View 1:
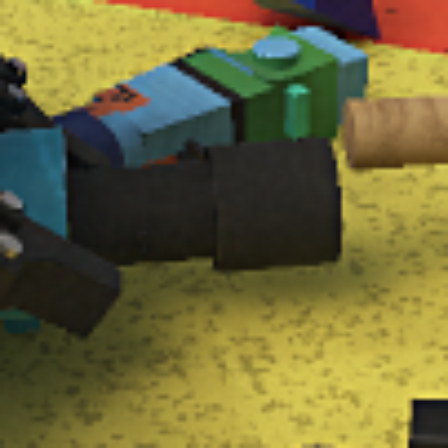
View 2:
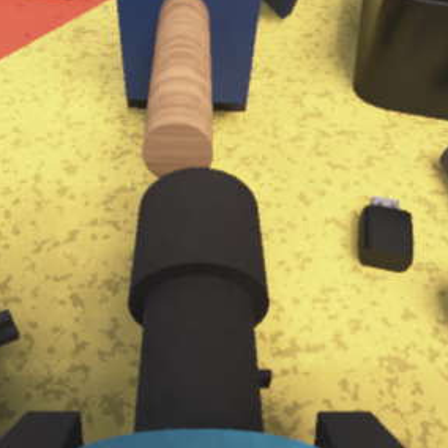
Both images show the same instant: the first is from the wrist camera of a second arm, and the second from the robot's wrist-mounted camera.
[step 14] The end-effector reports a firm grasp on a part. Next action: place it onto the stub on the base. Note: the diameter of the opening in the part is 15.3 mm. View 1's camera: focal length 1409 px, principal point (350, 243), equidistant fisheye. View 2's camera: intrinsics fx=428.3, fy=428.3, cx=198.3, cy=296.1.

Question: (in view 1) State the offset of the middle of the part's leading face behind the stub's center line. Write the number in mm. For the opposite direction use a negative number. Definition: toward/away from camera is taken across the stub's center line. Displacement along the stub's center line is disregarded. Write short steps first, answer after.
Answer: View 1: leading end at (331, 200), stub at (349, 135)
View 2: leading end at (198, 215), stub at (177, 155)
Let g be the gap along the axis, d the offset away from view 1's camera, and s the offset downward in view 1
s ≈ 12.7 mm
In view 1 it looks 4.5 mm out along the axis: 0.98 g + 0.18 d = 4.5
In view 2 it looks 5.1 mm across the axis (right is positive): -0.84 d + 0.54 s = 5.1
Solving: g = 4.2 mm, d = 2.1 mm
Answer: +2.1
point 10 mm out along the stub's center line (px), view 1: (300, 139)
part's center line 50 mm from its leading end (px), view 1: (82, 219)
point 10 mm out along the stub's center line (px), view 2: (176, 188)
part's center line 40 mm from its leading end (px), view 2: (198, 389)
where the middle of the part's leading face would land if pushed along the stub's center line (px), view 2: (198, 202)
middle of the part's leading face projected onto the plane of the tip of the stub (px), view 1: (352, 198)

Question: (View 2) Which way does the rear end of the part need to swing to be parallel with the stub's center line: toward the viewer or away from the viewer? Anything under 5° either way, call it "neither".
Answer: neither
